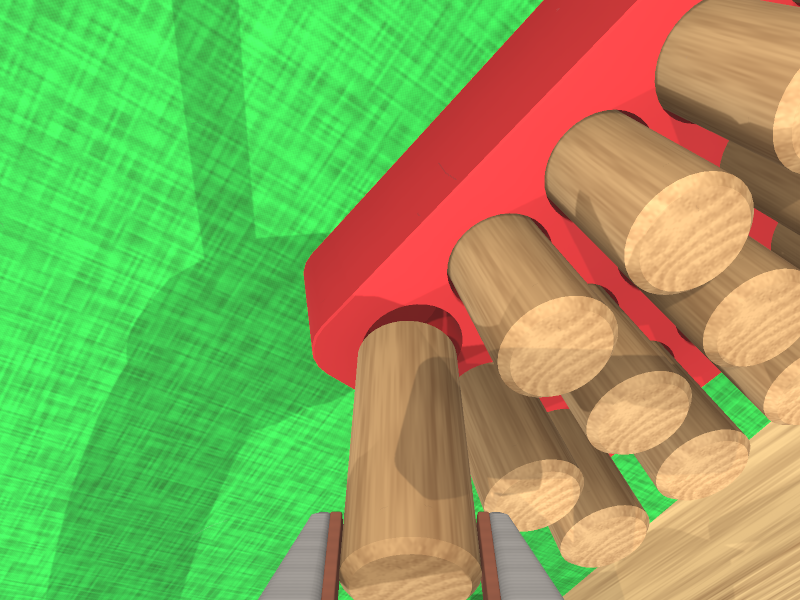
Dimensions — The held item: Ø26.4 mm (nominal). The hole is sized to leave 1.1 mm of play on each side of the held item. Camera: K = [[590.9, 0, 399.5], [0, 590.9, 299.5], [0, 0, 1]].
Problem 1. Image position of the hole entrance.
(412, 347)
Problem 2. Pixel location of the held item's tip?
(407, 354)
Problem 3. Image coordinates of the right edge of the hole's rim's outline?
(461, 331)
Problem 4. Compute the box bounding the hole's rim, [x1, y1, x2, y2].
[361, 304, 462, 387]
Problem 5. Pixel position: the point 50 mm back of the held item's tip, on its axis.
(409, 520)
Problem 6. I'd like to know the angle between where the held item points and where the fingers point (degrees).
0 degrees
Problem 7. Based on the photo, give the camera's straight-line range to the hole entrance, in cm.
16.3 cm
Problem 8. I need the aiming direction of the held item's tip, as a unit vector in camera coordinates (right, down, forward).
[0.00, -0.59, 0.81]
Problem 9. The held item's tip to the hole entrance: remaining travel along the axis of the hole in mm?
3.2 mm
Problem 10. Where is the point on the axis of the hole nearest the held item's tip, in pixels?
(414, 354)
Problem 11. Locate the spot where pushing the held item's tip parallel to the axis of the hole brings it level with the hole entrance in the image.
(404, 347)
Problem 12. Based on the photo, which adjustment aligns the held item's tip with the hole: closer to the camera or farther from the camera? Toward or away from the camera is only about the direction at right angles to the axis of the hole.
Farther
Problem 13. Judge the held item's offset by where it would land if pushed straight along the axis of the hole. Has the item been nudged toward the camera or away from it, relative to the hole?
Toward it
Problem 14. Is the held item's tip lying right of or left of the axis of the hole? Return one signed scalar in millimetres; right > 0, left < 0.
-2.0
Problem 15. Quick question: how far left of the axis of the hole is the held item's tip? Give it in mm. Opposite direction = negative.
2.0
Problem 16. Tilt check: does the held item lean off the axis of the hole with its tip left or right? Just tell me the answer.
Right
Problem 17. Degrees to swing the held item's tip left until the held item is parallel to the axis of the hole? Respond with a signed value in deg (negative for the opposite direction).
11
